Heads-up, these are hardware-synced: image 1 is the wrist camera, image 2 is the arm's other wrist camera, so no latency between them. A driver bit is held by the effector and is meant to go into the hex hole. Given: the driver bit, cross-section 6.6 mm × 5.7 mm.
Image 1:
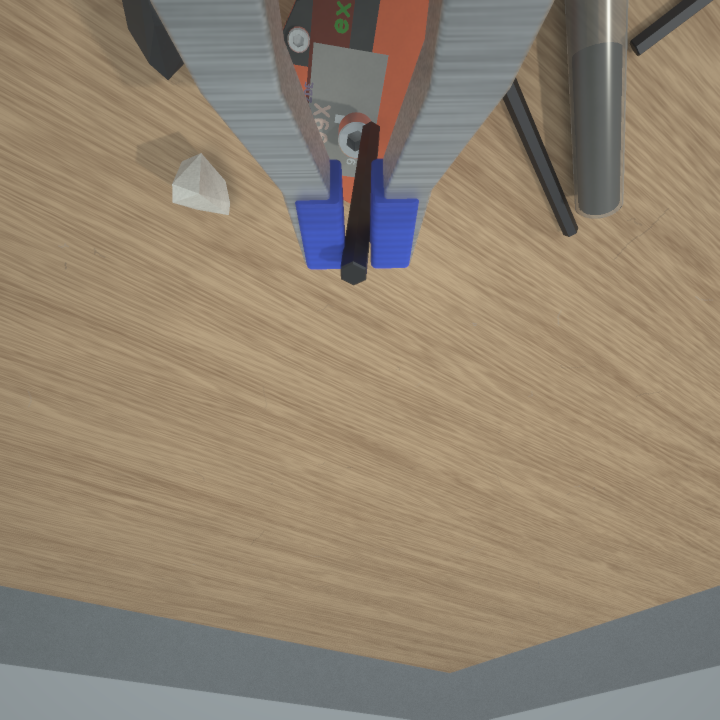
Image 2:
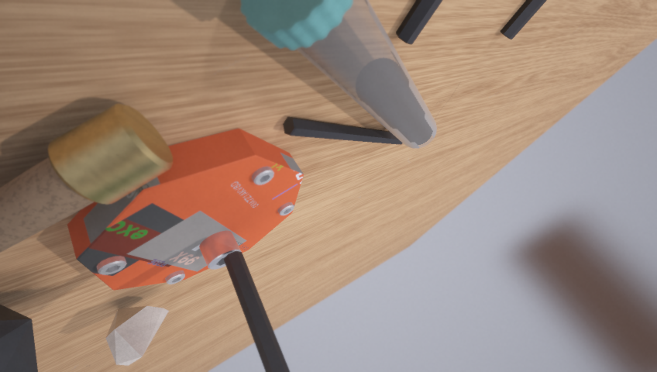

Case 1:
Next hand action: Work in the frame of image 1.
Swing the driver bit's tail end 4 deg right, pivoting on its leading end. Turn it 9 deg clockwise, as seen from its tail end. Shift the driver bit 5 mm left and 4 mm away from the camera. Then guide it straight in.
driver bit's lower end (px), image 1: (371, 130)
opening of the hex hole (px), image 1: (356, 141)
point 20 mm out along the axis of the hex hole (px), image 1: (356, 167)
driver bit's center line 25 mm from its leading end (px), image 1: (367, 163)
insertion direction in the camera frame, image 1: [-0.01, -0.71, 0.71]
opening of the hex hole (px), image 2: (225, 260)
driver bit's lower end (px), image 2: (232, 254)
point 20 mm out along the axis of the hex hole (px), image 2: (249, 309)
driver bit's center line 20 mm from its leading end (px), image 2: (253, 308)
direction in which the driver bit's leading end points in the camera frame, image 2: [-0.47, -0.80, 0.38]
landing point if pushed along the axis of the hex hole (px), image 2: (230, 251)
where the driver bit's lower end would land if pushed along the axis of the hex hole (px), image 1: (371, 129)
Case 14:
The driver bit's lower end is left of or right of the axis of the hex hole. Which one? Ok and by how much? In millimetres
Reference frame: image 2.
3 mm right
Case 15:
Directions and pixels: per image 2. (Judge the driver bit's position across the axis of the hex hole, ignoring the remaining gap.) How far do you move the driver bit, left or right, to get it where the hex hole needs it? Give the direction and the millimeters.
3 mm left
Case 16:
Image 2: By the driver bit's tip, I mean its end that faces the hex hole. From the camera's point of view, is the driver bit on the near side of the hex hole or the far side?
The near side.
